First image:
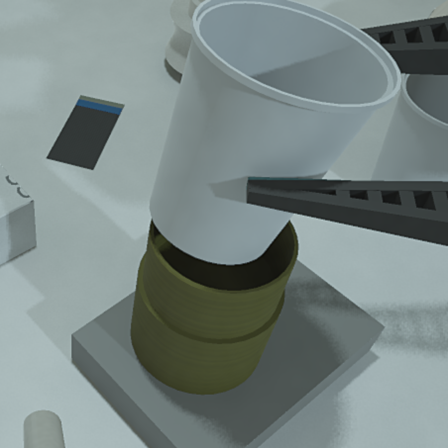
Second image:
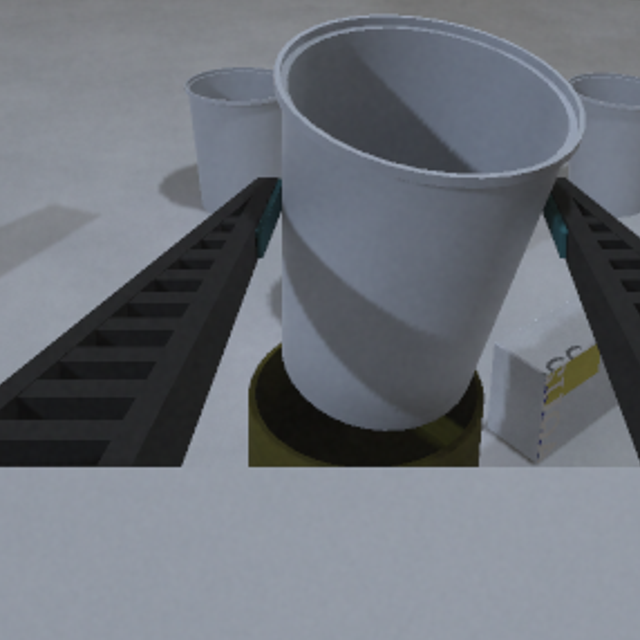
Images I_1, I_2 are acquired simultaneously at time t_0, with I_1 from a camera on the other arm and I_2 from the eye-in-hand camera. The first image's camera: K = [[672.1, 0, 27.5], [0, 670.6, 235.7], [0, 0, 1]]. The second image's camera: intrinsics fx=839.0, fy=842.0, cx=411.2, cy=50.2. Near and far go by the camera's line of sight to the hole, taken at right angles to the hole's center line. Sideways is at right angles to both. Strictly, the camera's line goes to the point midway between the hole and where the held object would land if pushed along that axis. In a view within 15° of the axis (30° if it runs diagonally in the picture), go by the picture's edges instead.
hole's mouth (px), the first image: (223, 234)
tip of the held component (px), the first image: (209, 218)
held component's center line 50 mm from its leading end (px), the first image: (269, 97)
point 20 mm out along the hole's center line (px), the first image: (233, 195)
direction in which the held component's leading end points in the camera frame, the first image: [-0.16, 0.69, 0.71]
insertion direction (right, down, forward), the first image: [0.05, 0.63, 0.77]
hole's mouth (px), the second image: (367, 385)
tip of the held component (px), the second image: (378, 347)
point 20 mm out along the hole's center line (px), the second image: (370, 303)
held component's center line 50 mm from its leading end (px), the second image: (415, 161)
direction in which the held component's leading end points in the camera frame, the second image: [-0.16, 0.88, 0.45]
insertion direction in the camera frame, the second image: [-0.05, 0.96, 0.27]
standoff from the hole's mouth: 6 mm
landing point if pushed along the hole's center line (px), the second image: (377, 369)
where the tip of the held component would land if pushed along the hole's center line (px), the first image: (206, 228)
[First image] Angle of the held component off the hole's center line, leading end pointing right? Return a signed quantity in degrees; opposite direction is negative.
-9
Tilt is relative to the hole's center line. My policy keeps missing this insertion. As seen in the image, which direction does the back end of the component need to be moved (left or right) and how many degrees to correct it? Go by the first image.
Left, 9 degrees
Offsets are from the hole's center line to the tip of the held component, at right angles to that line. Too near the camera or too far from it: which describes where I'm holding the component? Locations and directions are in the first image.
Too far from it.
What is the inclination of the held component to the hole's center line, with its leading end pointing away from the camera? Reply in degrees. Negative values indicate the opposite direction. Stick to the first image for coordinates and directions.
-9
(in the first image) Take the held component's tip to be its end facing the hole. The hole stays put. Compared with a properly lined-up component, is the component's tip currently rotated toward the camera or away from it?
The tip is rotated 9° toward the camera.
